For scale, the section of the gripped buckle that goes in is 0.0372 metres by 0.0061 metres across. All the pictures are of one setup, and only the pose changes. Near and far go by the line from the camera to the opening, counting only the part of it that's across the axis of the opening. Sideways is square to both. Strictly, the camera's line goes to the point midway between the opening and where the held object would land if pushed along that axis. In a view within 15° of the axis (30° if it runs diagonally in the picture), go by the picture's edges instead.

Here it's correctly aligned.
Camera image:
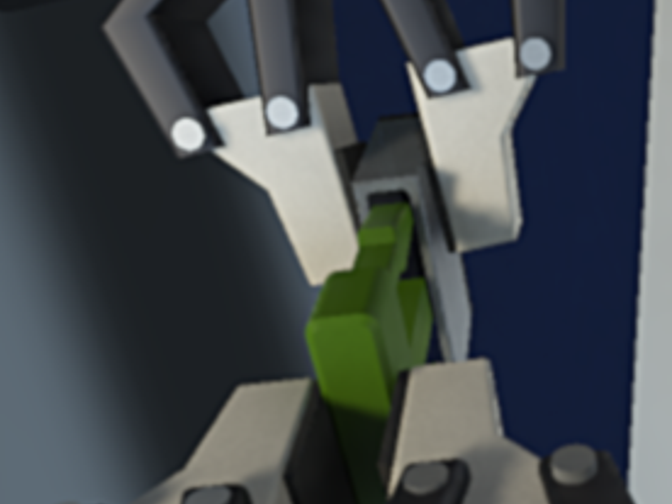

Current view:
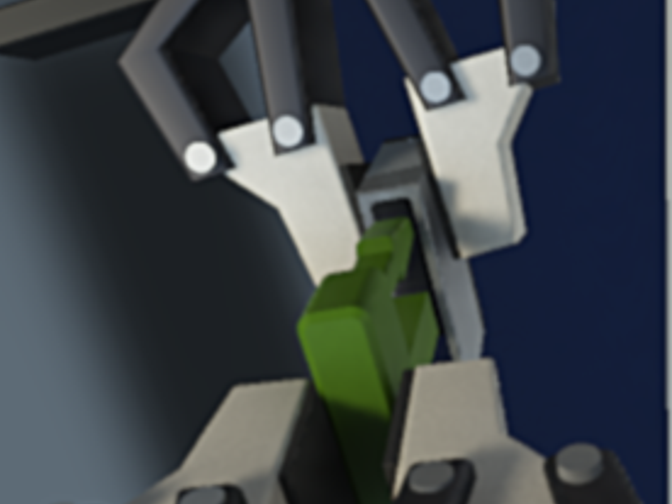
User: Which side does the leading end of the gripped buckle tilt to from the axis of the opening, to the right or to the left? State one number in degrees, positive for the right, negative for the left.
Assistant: 0
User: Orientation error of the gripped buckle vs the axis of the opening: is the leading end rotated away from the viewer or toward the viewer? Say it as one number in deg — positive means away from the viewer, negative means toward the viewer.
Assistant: 0
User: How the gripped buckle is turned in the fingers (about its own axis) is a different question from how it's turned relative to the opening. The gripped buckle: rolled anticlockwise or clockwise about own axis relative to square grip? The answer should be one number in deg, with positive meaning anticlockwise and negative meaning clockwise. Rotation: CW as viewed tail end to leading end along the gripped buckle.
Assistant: 4
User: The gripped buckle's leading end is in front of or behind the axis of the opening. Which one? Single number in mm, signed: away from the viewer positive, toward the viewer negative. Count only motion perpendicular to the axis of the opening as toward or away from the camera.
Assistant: 0
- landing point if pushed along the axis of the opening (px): (418, 304)

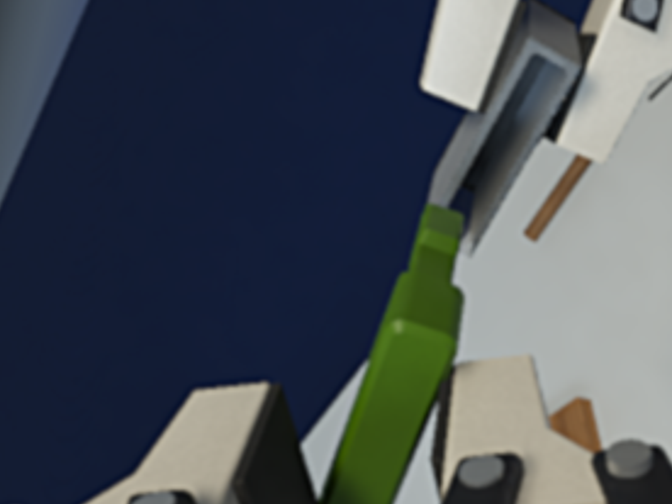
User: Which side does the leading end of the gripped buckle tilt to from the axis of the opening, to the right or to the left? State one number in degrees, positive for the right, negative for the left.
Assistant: 0
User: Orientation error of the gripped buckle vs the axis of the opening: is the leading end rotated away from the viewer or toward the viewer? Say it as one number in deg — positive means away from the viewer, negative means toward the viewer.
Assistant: -1
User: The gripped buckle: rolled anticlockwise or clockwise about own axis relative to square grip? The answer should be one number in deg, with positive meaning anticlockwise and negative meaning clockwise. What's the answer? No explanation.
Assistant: -29
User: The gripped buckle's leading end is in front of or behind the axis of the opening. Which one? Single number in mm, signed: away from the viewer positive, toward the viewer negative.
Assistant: 18
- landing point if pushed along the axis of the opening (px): (426, 236)

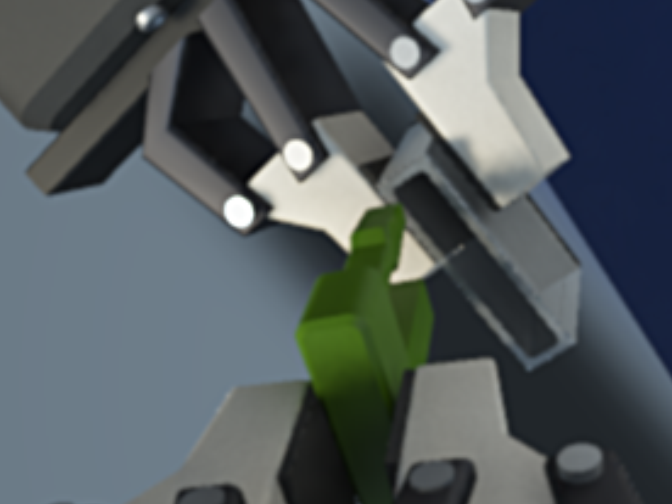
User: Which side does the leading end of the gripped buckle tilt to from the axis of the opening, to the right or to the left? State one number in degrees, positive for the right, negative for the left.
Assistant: -4
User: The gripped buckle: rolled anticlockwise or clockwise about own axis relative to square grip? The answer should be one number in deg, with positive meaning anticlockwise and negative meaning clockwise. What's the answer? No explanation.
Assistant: 4
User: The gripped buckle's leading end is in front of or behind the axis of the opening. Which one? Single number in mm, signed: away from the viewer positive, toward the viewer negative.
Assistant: 7
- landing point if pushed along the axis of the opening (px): (414, 287)

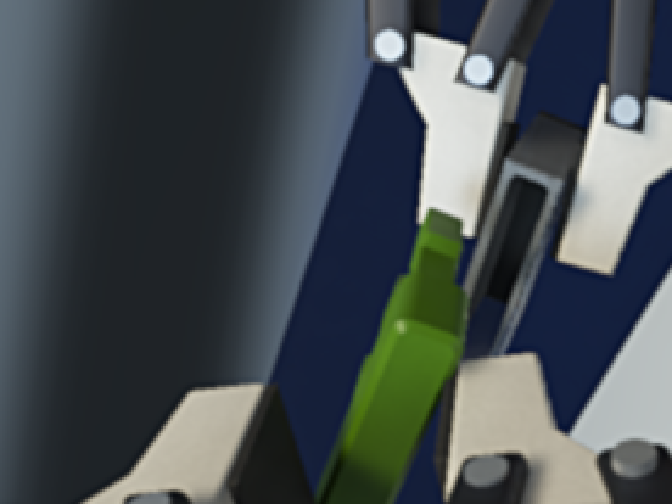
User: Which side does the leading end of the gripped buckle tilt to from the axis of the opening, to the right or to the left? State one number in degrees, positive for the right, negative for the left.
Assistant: -11
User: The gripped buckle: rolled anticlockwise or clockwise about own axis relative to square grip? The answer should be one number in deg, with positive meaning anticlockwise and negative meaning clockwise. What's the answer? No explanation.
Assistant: -31
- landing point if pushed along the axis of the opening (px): (430, 270)
